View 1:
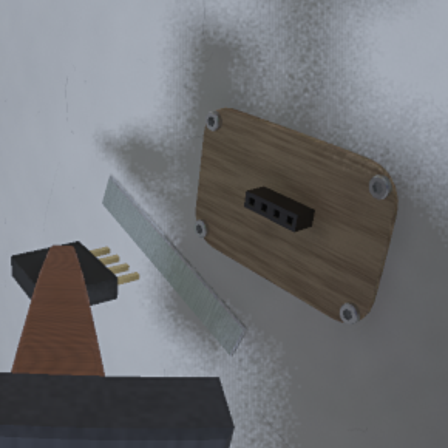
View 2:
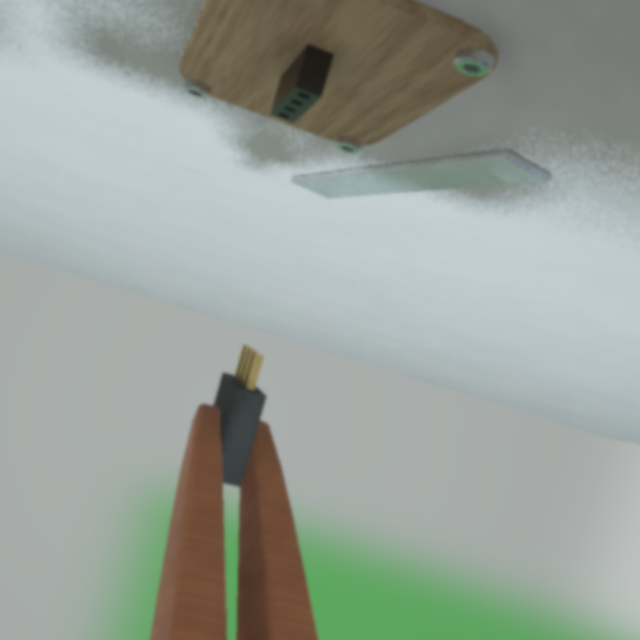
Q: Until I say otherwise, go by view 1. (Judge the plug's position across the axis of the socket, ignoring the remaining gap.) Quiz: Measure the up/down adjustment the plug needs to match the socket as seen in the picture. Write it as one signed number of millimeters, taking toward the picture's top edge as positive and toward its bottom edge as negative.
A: +3 mm
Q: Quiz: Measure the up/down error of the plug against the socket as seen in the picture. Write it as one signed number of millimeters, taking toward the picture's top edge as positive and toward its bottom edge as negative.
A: -3 mm
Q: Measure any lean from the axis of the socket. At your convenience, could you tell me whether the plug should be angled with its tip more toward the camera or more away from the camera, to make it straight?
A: Away
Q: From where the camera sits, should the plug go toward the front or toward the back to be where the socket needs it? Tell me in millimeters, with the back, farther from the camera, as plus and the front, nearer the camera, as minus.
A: -10 mm
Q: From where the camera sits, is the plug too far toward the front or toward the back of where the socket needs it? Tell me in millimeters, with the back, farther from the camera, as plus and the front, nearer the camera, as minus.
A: +10 mm
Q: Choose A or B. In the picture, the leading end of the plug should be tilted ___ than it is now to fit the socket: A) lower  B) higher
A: B
